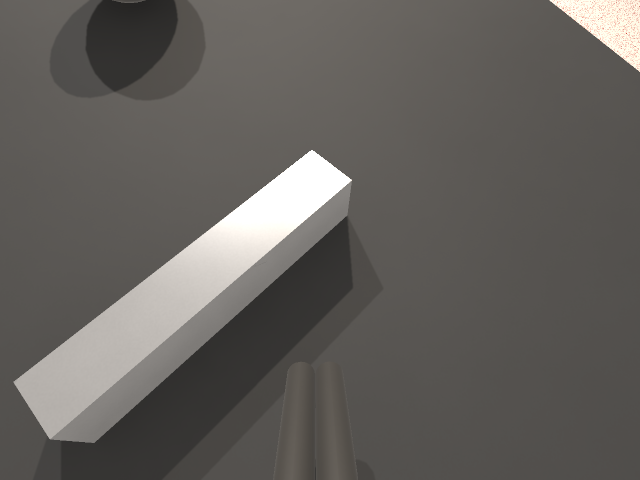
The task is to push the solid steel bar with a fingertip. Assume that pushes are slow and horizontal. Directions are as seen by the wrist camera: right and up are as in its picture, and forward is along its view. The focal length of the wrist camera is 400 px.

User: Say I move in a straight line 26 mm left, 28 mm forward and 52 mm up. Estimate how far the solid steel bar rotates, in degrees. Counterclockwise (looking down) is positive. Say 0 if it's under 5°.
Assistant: 24

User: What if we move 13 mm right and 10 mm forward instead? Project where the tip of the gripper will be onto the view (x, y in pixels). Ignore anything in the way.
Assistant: (353, 372)
